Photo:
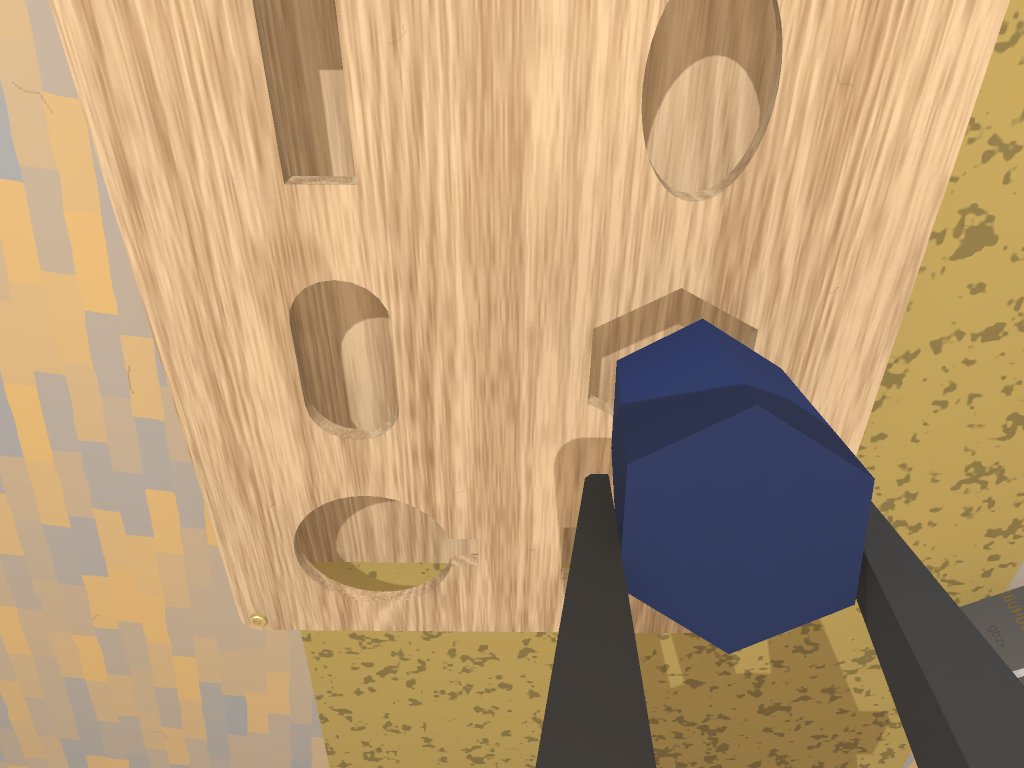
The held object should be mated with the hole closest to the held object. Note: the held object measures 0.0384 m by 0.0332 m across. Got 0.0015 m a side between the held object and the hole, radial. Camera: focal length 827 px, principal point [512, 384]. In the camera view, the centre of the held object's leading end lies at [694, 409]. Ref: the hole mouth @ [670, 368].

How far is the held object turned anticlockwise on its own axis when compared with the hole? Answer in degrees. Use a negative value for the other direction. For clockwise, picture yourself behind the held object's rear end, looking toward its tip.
0
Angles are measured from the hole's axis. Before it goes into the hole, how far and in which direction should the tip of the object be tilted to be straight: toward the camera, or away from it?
21° toward the camera
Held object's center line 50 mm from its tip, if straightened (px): [747, 605]
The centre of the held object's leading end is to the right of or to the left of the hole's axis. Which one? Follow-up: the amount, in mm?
Right, 2.8 mm
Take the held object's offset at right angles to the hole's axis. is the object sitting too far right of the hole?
yes
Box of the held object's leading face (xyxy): [611, 323, 780, 489]
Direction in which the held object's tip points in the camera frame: [0.10, -0.27, 0.96]
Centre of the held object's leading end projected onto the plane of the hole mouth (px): [680, 358]
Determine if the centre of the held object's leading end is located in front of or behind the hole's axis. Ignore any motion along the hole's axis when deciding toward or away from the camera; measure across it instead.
In front
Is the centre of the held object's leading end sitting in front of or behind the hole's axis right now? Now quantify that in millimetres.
In front, 1.8 mm
